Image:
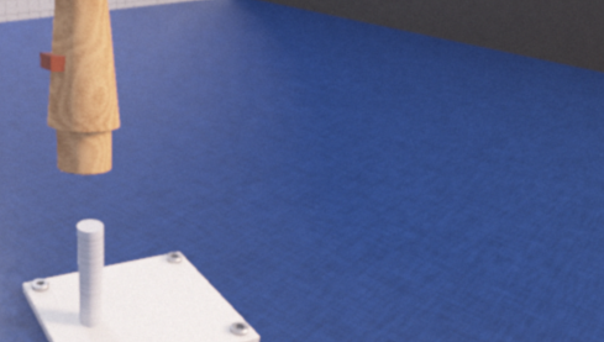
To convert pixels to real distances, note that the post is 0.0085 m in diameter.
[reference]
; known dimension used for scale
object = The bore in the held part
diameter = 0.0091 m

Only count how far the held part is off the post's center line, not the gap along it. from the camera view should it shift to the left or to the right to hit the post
to the right
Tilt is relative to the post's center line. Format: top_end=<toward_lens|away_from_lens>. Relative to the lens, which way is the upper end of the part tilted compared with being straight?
top_end=away_from_lens
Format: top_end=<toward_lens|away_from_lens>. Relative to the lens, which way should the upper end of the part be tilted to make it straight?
top_end=toward_lens
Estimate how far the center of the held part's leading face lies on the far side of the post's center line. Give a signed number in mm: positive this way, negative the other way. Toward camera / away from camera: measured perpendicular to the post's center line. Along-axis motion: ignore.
-1.1
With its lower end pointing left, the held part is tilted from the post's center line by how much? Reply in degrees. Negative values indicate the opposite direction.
-0.3
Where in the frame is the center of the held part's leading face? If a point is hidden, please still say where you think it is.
(84, 167)
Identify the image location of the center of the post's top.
(90, 225)
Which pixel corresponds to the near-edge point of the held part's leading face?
(84, 174)
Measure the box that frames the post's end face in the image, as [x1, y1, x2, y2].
[77, 219, 103, 232]
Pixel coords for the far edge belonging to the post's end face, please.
(90, 219)
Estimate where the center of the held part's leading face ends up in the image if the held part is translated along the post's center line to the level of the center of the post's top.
(85, 227)
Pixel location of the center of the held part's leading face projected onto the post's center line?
(89, 166)
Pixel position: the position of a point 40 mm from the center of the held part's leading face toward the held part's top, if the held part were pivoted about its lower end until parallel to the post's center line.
(82, 28)
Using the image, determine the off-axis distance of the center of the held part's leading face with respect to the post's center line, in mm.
2.0 mm
